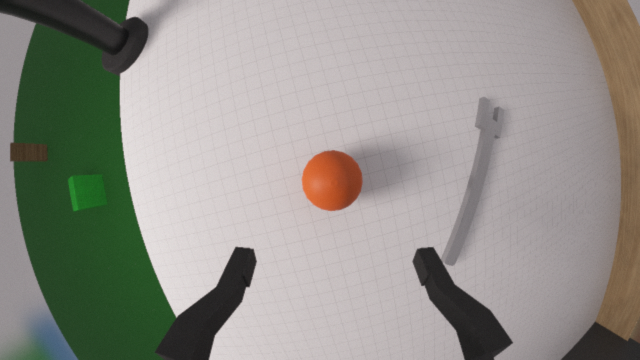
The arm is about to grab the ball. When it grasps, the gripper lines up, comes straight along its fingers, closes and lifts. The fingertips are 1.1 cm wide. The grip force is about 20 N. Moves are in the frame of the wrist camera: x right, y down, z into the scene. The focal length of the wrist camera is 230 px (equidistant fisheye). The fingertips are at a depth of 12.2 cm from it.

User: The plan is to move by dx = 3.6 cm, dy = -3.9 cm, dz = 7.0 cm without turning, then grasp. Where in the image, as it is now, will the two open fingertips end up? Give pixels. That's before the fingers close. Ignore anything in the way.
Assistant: (319, 184) and (422, 185)

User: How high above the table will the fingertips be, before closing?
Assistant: 3.3 cm

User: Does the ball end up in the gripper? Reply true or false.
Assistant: false

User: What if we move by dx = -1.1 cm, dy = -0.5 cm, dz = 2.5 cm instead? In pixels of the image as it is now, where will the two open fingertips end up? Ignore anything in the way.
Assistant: (249, 235) and (385, 237)

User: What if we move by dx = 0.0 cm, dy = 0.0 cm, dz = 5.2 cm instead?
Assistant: (273, 234) and (389, 234)

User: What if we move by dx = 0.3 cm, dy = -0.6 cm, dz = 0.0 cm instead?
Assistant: (260, 245) and (420, 245)

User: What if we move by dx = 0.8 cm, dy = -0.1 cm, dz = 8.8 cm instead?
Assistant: (289, 225) and (386, 225)

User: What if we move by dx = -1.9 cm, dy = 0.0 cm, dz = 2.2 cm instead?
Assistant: (237, 242) and (374, 246)

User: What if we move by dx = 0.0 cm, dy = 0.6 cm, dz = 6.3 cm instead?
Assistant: (276, 238) and (385, 238)

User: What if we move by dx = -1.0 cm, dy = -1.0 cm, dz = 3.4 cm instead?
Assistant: (254, 226) and (384, 227)
